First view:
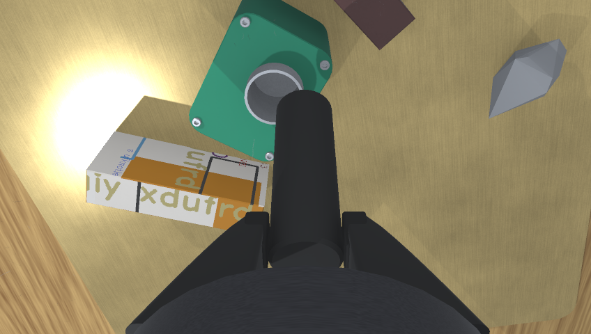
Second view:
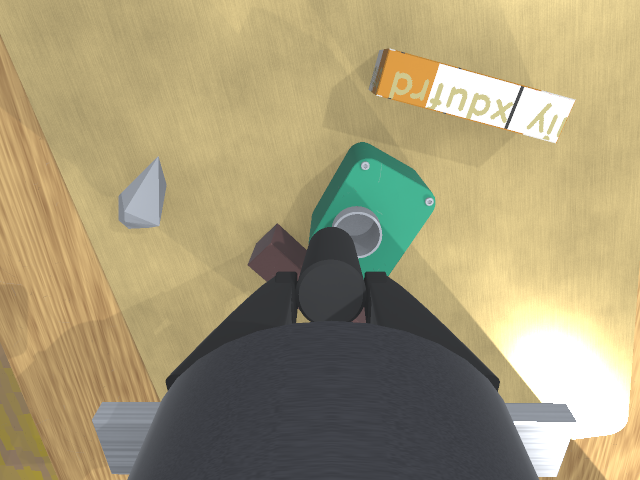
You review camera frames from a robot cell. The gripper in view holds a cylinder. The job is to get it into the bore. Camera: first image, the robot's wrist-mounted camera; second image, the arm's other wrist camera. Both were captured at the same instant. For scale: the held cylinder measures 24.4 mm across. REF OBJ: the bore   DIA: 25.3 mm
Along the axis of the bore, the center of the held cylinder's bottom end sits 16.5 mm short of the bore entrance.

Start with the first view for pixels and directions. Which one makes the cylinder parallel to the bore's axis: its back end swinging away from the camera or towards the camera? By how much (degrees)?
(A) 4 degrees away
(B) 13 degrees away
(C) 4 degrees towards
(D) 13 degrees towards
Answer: D

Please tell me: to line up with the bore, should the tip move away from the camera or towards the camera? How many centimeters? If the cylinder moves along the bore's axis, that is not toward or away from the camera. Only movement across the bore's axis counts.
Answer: Away, 0.2 cm

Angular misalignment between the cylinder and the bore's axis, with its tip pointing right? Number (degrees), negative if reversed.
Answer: -1

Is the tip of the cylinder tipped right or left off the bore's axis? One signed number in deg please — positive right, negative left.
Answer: -1
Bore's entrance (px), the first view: (274, 98)
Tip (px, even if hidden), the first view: (304, 110)
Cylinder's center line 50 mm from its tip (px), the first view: (305, 195)
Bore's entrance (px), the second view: (357, 235)
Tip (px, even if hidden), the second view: (331, 249)
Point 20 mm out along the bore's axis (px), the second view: (359, 250)
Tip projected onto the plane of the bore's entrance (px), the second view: (331, 237)
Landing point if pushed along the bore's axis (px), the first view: (304, 95)
